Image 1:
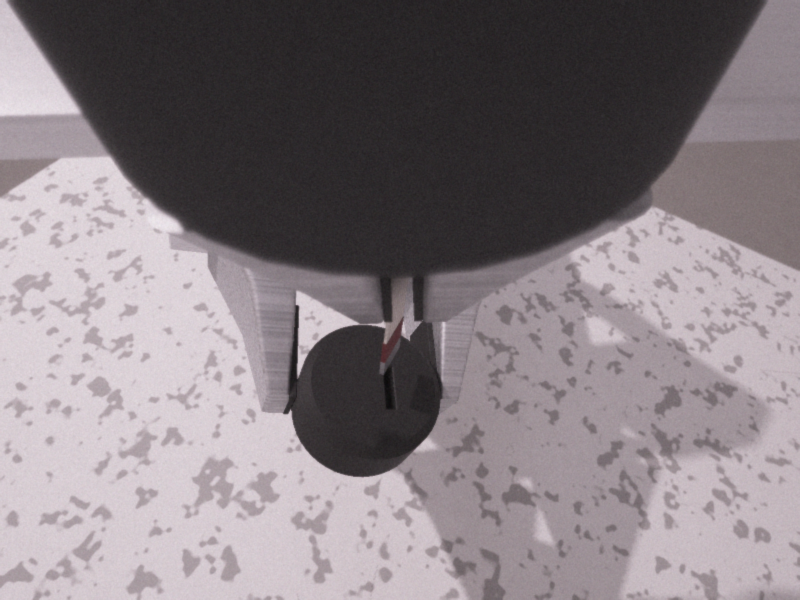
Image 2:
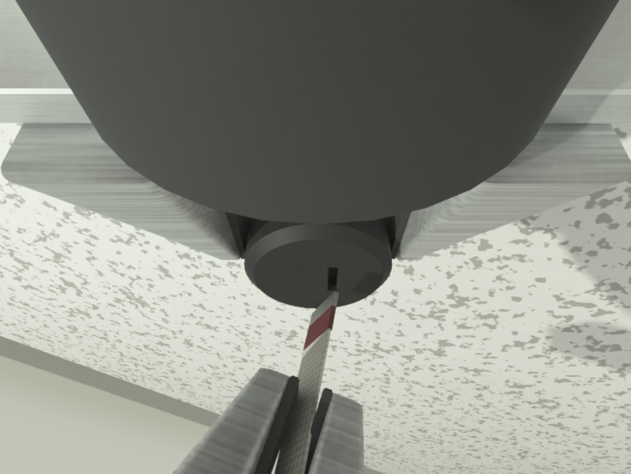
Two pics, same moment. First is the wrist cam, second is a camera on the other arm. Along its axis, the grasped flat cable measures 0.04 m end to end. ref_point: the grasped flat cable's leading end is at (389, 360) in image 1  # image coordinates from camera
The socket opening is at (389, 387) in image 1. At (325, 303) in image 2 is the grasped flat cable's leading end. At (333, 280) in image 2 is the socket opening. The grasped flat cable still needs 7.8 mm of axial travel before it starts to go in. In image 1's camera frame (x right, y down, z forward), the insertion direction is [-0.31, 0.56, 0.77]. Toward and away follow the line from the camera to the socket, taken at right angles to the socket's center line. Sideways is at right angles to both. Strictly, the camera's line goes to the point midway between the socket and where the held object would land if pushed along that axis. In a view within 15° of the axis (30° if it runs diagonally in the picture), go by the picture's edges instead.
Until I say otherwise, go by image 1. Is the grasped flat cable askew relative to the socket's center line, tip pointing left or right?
right
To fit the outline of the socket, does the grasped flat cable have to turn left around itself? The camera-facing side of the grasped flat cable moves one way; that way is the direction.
no
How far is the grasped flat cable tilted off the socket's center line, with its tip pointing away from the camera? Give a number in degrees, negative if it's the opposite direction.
-6
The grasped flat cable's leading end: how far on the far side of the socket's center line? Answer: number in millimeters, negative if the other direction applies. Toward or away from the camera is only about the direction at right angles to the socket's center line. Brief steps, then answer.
Image 1: tip at (389, 360), socket at (389, 387)
Image 2: tip at (325, 303), socket at (333, 280)
Let g be the gap along the axis, d the offset away from image 1's camera, and s the offset to the right in image 1
s ≈ -3.5 mm
In image 1 it looks 5.1 mm out along the axis: 0.5 g + 0.86 d + 0.02 s = 5.1
In image 2 it looks 4.9 mm out along the axis: 0.85 g - 0.41 d + 0.31 s = 4.9
Solving: g = 7.8 mm, d = 1.5 mm
=> +1.5
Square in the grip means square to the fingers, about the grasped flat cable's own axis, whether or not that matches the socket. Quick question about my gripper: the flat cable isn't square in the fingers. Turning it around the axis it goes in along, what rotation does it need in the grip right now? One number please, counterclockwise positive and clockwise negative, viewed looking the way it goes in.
23°
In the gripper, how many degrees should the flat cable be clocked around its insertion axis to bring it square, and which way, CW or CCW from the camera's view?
23° CCW
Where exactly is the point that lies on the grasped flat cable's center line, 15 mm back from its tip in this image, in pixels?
(395, 312)
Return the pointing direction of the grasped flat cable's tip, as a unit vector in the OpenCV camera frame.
[-0.11, 0.75, 0.65]
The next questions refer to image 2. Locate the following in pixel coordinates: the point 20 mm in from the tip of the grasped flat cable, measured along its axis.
(307, 384)
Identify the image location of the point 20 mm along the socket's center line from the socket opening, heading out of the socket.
(335, 363)
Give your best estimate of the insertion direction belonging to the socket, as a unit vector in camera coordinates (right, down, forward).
[0.00, -0.79, 0.62]
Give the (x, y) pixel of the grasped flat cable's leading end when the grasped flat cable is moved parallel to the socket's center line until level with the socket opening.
(324, 273)
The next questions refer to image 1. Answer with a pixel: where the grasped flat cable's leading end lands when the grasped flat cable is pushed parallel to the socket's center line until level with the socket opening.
(380, 374)
